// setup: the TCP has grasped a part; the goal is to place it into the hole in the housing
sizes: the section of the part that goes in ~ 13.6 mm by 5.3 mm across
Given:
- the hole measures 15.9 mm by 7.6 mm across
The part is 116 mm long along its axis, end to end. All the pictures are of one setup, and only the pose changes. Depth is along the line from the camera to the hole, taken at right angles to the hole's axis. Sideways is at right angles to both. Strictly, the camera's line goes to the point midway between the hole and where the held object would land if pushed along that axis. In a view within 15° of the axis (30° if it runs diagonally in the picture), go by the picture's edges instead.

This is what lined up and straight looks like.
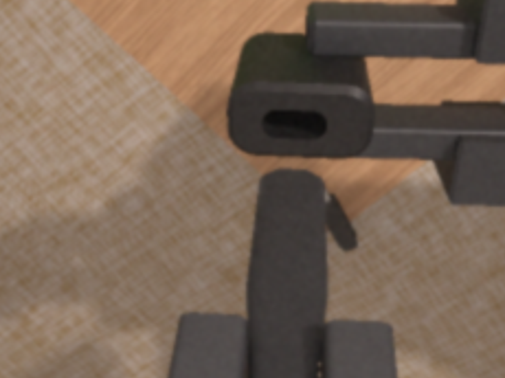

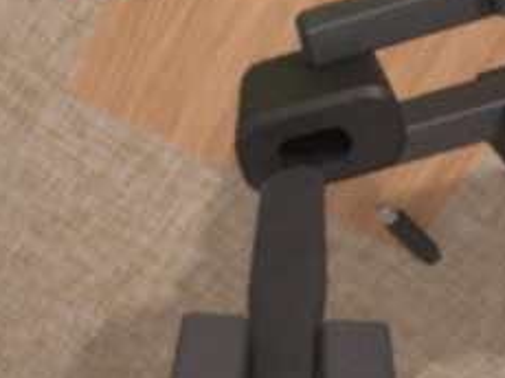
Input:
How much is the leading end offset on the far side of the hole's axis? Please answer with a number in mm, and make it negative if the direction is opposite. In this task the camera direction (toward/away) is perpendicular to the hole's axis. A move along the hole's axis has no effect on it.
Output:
4.9

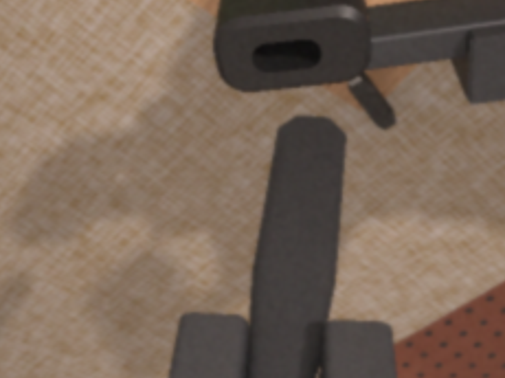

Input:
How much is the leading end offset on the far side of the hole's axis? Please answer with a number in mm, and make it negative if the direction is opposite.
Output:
-0.7

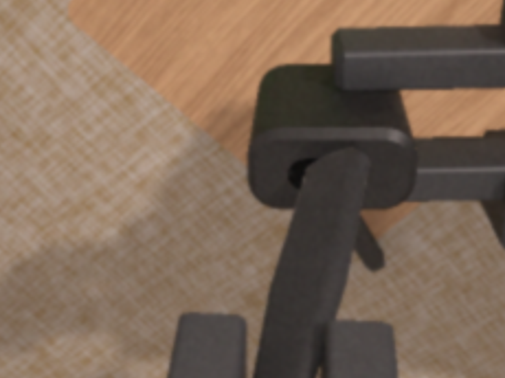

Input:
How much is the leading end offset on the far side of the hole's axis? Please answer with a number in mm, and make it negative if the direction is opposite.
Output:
-4.3

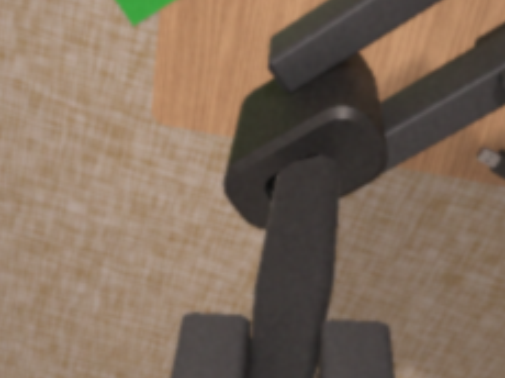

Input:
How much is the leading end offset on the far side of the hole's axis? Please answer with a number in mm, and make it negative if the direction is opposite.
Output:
-3.9

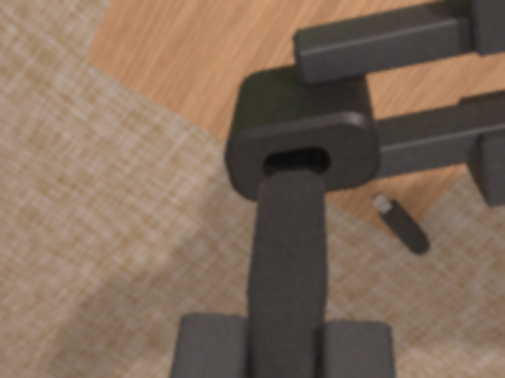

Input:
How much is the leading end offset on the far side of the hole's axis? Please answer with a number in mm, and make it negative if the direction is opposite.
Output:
-3.4

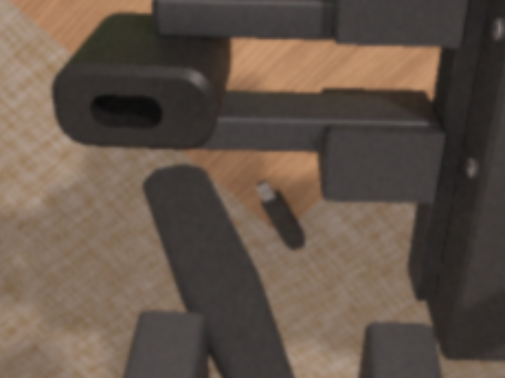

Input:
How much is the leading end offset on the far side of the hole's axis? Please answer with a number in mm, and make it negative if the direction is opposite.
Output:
1.8

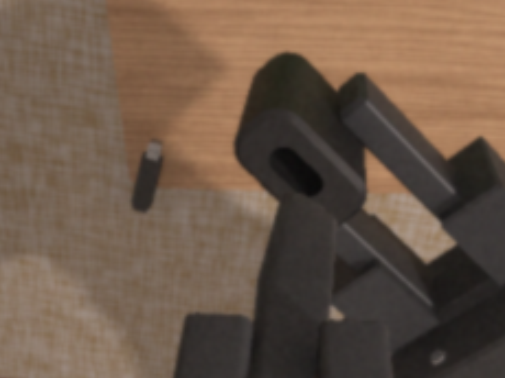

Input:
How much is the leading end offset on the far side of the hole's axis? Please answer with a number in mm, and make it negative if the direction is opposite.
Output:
-2.7
